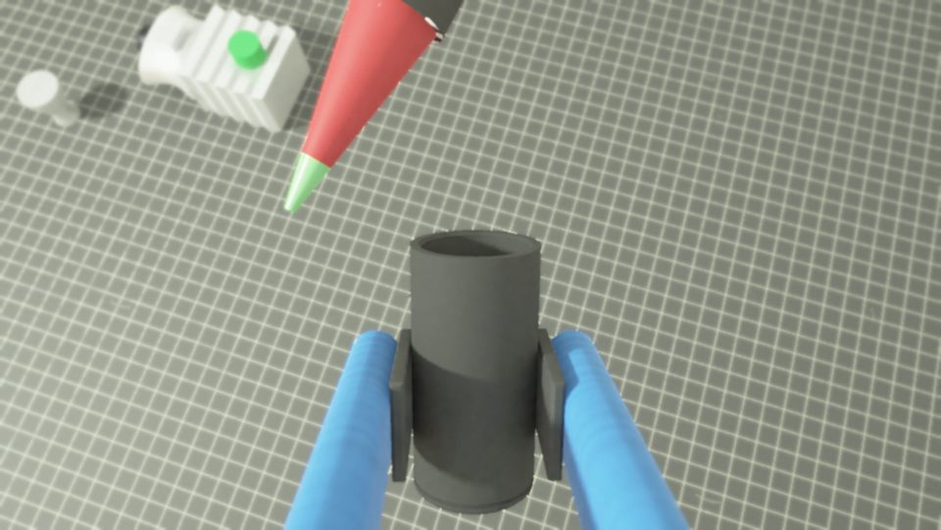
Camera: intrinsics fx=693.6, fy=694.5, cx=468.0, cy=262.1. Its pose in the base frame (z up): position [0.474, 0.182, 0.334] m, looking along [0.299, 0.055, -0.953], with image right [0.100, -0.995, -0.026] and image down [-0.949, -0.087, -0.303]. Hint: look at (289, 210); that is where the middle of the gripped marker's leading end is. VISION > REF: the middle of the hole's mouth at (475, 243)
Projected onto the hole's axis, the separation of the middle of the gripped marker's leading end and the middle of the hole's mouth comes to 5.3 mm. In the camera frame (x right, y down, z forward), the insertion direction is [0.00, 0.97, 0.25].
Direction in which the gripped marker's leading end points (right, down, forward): [-0.47, 0.88, 0.00]
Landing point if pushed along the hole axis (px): (291, 246)
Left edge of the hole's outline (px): (421, 244)

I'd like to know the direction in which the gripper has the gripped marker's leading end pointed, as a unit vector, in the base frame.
[-0.88, 0.39, -0.25]

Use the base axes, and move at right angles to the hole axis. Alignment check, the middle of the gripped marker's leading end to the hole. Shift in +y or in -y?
-y

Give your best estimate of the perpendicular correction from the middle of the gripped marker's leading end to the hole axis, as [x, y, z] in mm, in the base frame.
[4.0, -26.4, -3.1]
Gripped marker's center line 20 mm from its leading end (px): (355, 87)
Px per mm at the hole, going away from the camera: 1.7

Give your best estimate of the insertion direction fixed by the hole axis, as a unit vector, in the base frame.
[-0.85, -0.07, -0.53]

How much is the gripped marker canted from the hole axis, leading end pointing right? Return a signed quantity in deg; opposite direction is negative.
-29.5

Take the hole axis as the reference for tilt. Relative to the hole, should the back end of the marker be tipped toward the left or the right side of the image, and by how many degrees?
Toward the left side, 29.5 degrees

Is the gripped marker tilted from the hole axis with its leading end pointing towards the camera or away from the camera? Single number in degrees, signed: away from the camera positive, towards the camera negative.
-10.7

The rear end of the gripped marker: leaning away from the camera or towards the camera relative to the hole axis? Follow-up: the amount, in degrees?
10.7° away
